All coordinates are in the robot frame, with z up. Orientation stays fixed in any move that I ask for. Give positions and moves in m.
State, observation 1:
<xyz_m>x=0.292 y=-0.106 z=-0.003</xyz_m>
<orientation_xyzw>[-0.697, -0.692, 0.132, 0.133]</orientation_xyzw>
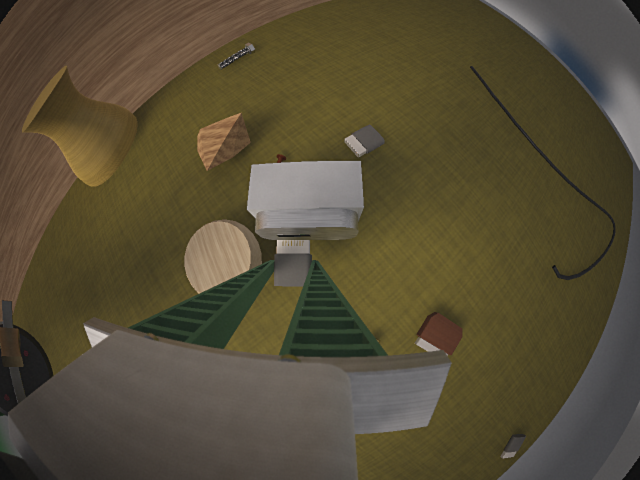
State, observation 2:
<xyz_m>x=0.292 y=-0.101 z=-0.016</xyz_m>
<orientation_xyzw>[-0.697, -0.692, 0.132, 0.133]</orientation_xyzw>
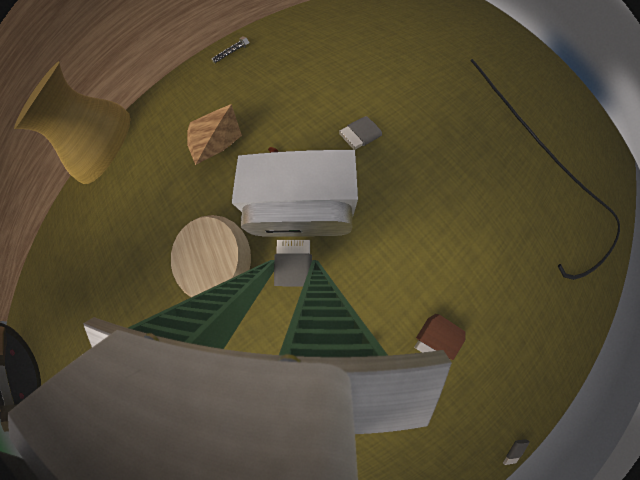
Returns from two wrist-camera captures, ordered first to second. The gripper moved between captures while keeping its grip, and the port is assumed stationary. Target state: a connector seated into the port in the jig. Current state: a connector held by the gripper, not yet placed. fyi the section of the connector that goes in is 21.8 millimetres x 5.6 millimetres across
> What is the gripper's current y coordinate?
-0.101 m

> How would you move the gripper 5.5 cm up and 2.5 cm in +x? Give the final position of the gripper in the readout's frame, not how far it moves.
x=0.317 y=-0.101 z=0.039
